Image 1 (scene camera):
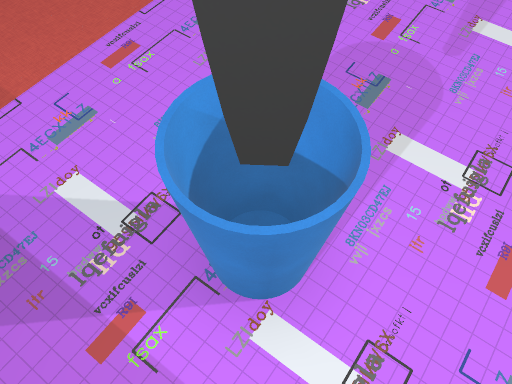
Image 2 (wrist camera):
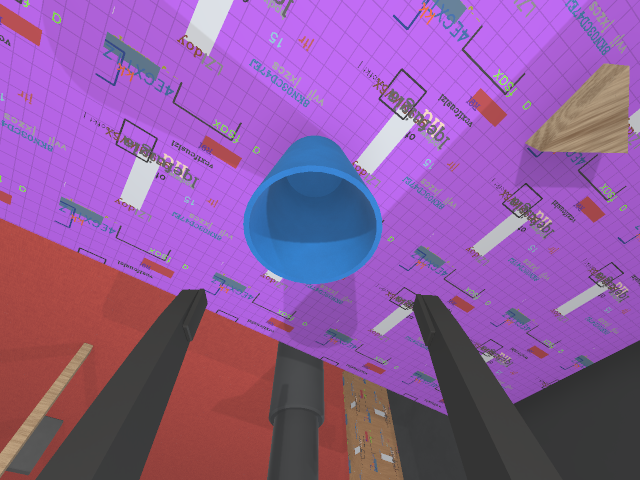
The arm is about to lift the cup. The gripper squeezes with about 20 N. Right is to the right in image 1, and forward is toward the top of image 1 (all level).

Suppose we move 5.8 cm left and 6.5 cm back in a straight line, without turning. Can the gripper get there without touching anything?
Yes
